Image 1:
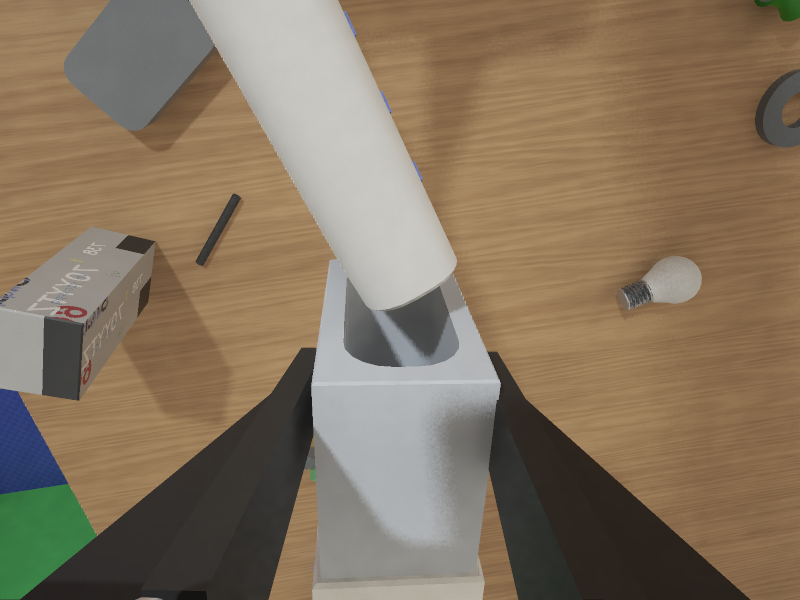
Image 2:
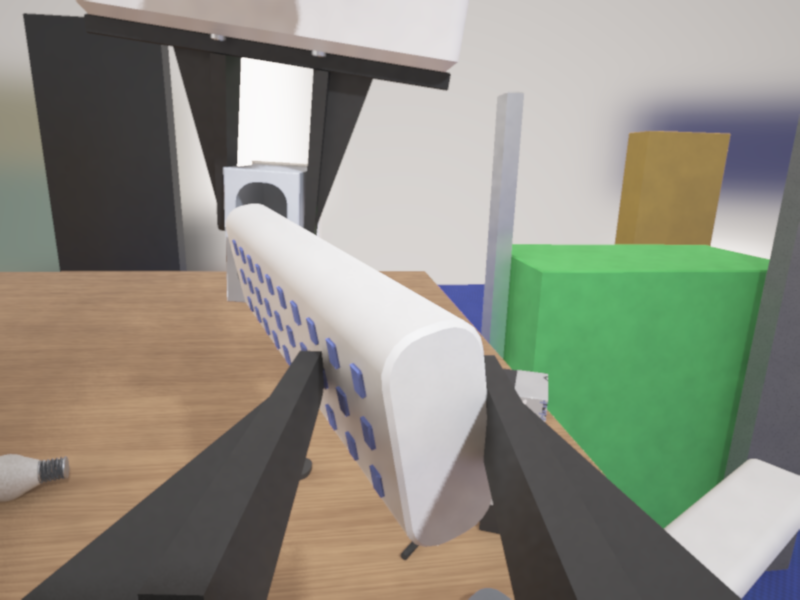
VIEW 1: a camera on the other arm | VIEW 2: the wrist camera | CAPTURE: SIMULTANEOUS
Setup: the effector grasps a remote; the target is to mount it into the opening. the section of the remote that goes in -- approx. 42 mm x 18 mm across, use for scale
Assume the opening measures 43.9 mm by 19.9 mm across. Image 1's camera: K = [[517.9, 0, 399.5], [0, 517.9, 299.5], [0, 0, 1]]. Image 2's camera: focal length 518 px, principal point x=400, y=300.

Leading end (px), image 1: x=392, y=264
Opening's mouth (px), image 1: x=396, y=306
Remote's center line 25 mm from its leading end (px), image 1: x=332, y=150
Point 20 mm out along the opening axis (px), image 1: x=399, y=205
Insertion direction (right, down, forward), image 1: [-0.03, 0.91, 0.42]
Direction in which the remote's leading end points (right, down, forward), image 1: [0.43, 0.81, 0.41]
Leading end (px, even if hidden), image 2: x=258, y=258
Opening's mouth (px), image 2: x=261, y=239
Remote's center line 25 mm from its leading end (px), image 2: x=275, y=275
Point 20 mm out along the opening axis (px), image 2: x=247, y=249
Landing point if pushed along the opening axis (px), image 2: x=263, y=255
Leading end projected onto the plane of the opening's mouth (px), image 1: x=392, y=292

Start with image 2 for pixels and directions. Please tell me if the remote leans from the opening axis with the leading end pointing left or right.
Left

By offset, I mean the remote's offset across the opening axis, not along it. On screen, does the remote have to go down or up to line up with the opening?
Up

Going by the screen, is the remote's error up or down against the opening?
The error is down on the screen.

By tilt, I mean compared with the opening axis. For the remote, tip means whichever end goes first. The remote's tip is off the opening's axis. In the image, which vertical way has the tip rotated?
Up

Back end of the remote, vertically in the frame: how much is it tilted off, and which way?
2°, down

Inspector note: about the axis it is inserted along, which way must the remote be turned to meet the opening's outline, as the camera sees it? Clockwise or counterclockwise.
clockwise

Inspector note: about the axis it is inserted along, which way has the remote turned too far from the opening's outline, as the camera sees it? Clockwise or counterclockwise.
counterclockwise

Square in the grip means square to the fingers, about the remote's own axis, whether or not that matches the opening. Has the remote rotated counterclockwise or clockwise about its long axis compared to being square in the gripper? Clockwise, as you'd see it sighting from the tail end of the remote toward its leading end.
Counterclockwise

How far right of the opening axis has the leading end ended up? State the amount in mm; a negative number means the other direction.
0.0

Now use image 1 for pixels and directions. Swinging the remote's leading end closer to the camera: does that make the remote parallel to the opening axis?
Yes

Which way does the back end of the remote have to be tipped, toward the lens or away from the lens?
Away from the lens
